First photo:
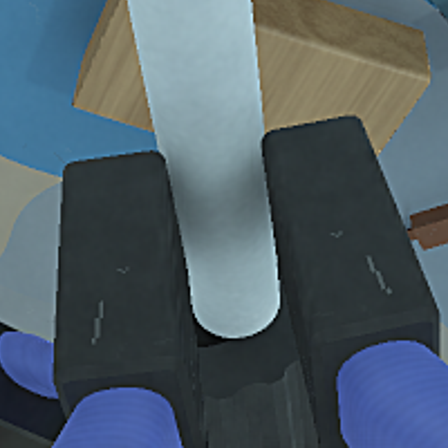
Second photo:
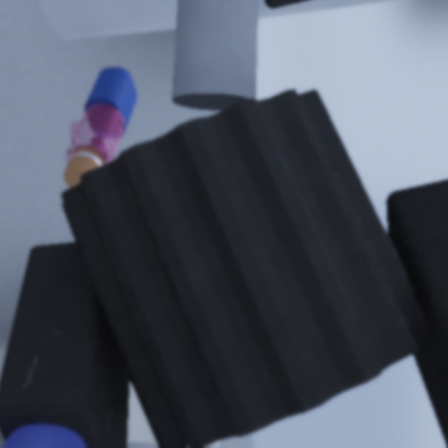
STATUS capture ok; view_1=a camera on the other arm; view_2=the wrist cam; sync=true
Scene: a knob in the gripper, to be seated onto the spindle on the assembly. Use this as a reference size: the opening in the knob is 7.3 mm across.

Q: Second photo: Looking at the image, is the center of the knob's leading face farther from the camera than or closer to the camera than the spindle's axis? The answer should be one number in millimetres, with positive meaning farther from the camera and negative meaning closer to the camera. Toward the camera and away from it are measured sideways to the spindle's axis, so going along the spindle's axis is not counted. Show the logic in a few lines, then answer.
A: The second photo: leading end at (192, 153), spindle at (213, 102)
The first photo: leading end at (204, 322), spindle at (236, 301)
Let g be the gap along the axis, d the offset away from the second photo's camera, and s the offset to the right in the second photo
s ≈ -1.5 mm
In the second photo it looks 4.1 mm out along the axis: 0.98 g + 0.21 d = 4.1
In the first photo it looks -2.9 mm across the axis (right is positive): 0.99 d + 0.12 s = -2.9
Solving: g = 4.8 mm, d = -2.7 mm
Final answer: -2.7
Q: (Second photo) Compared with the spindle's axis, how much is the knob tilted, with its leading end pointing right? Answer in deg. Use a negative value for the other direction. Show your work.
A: Leading end at (192, 153)
20 mm back along its center line: (296, 389)
If it were straight, that would be at (179, 408)
The difference has a component of 115.3 px right
At about 13.55 px/mm, that's 115.3 / 13.55 = 8.5 mm
Its rear end leans asin(8.5 / 20) = 25° that way, so its leading end points left
Final answer: -25
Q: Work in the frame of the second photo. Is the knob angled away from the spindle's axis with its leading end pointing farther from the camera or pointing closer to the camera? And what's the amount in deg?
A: 4° farther
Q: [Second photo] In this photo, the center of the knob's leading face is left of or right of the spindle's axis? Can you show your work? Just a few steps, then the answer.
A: Leading end at (192, 153), spindle at (213, 102)
Gap along the axis ≈ 4.8 mm
Pushed straight on, it lands at (195, 94)
Its miss has a component of 18.6 px left
Scale that way ≈ 12.35 px/mm
Offset = 18.6 / 12.35 = 1.5 mm
Final answer: left
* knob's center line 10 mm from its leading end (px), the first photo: (218, 409)
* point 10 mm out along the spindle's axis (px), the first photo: (244, 356)
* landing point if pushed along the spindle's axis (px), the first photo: (198, 294)
